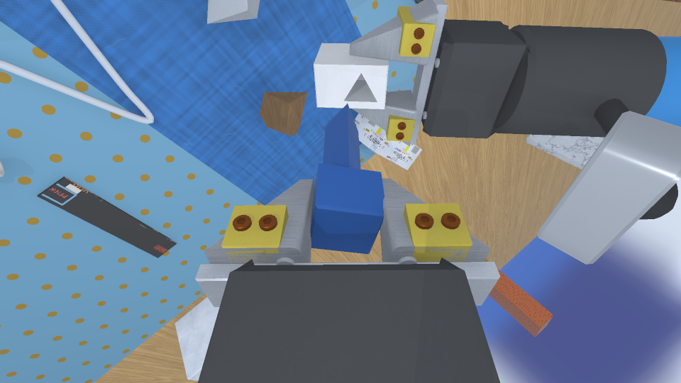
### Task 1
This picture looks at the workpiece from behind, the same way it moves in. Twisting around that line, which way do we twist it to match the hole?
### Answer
Counterclockwise.

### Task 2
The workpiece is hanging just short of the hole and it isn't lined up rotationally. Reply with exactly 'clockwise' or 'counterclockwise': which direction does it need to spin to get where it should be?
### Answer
counterclockwise

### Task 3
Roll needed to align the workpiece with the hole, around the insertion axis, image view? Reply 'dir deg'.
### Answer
ccw 11.4

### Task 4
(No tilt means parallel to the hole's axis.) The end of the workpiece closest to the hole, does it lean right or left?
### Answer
It leans left.

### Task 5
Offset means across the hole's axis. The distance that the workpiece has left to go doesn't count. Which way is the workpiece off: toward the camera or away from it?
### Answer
Away from the camera, 3 mm.

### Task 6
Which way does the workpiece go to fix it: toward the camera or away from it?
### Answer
Toward the camera, 3 mm.

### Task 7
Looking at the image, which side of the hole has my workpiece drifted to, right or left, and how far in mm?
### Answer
Left, 8 mm

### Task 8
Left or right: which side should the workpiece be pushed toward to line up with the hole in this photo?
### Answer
right
